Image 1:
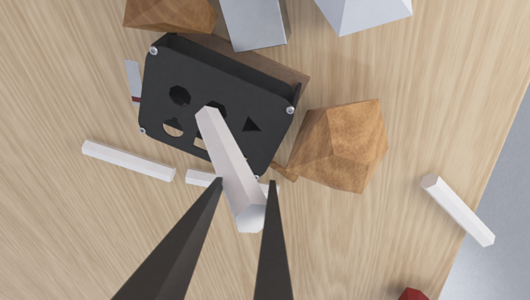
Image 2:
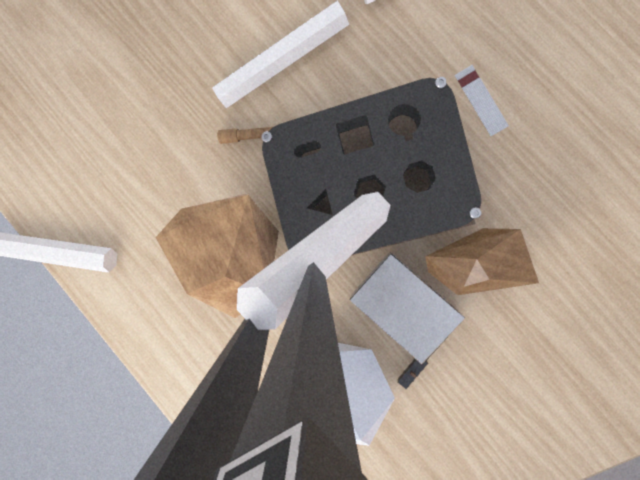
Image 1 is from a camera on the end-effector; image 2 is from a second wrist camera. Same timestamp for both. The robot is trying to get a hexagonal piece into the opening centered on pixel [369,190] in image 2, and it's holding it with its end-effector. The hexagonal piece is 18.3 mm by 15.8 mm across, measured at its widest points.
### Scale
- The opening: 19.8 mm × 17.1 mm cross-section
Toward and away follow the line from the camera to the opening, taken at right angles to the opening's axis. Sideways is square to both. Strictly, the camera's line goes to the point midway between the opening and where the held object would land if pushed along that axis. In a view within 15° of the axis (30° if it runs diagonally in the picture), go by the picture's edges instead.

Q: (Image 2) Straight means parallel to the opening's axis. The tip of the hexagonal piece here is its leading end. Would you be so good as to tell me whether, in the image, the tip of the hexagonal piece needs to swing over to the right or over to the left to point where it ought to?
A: It needs to swing 22° over to the left.
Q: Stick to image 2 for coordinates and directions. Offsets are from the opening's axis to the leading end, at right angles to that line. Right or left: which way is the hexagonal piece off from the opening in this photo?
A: It's off to the right.
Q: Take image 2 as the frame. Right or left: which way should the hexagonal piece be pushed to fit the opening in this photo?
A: It should be pushed to the left.
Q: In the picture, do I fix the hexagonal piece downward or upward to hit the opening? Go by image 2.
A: Fix it upward in the picture.
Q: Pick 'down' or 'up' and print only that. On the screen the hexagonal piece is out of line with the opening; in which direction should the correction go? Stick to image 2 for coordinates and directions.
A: up
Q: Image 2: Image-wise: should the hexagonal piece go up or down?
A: Up
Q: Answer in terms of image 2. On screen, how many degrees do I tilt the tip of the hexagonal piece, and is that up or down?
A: 22°, down
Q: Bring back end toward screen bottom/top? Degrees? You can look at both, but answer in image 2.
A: Toward screen top, 22°
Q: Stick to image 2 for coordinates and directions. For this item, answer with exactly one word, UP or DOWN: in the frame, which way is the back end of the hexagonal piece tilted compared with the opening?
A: DOWN
